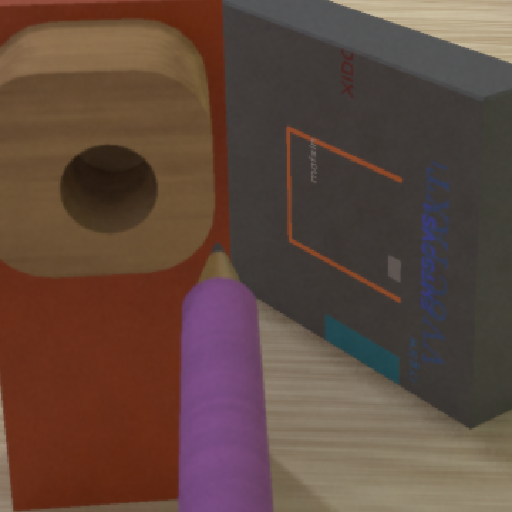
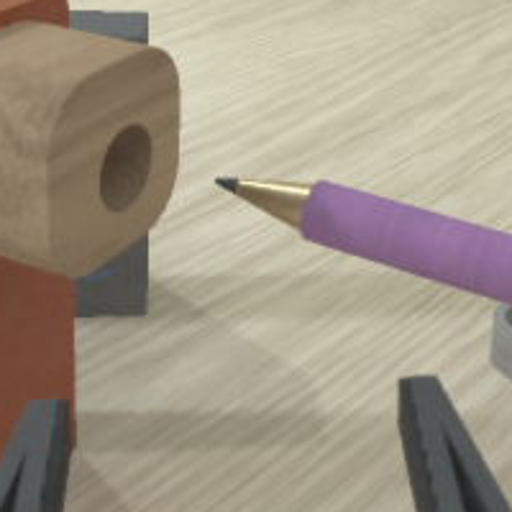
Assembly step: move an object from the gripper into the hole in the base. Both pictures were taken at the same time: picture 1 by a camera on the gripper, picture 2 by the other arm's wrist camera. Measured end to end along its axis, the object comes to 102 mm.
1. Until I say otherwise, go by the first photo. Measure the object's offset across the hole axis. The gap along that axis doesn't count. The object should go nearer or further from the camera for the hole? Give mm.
Nearer, 5.9 mm.

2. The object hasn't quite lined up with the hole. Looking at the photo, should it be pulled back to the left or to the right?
It should be pulled back to the left.

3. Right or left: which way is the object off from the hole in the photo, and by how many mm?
Right, 15.7 mm

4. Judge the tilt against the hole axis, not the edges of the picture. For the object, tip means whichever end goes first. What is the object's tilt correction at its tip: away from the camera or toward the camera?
The tip needs 2° away from the camera.

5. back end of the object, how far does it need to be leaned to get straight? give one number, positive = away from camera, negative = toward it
-2°

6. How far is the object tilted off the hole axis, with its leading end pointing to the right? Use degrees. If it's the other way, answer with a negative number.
1
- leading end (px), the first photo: (217, 245)
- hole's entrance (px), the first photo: (109, 189)
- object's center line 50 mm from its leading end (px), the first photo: (224, 450)
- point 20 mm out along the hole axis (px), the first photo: (104, 249)
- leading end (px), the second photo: (216, 180)
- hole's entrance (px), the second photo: (126, 168)
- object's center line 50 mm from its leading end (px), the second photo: (498, 265)
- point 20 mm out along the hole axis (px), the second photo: (236, 197)
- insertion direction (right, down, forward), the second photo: [-0.90, -0.16, 0.40]
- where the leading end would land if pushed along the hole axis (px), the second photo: (179, 170)
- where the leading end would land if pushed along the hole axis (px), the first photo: (216, 224)
